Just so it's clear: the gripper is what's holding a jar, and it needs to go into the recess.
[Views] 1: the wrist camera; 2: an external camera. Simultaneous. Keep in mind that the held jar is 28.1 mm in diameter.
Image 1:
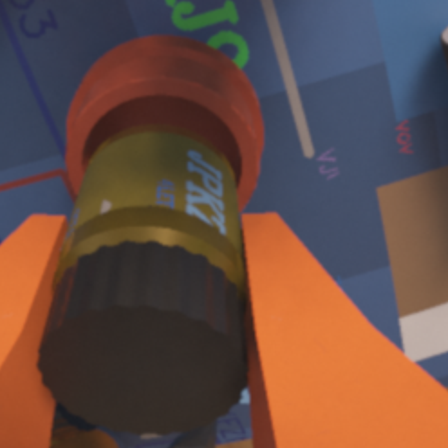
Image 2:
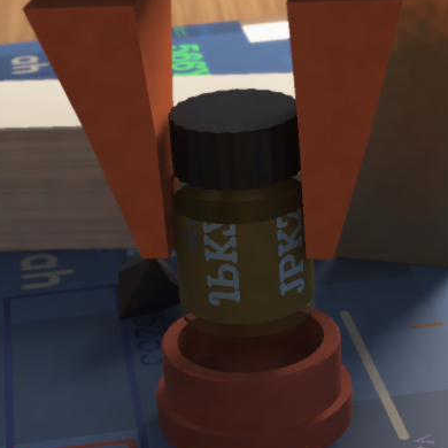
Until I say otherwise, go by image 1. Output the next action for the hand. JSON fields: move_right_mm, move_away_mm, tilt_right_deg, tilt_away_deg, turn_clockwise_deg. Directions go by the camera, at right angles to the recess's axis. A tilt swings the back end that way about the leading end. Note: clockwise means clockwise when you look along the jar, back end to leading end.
{"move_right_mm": -0.1, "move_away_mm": -0.6, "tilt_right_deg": 0, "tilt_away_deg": 0, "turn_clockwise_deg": 0}
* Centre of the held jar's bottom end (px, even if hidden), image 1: (160, 186)
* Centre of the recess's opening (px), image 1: (161, 168)
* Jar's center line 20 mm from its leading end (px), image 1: (153, 253)
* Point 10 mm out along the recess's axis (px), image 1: (158, 196)
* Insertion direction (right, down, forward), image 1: [-0.02, -0.39, 0.92]
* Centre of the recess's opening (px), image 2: (250, 337)
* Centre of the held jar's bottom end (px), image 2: (248, 314)
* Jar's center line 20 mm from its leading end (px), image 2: (242, 227)
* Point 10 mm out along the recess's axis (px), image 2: (247, 294)
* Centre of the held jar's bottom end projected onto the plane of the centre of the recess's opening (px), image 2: (249, 338)
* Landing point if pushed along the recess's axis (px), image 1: (161, 170)
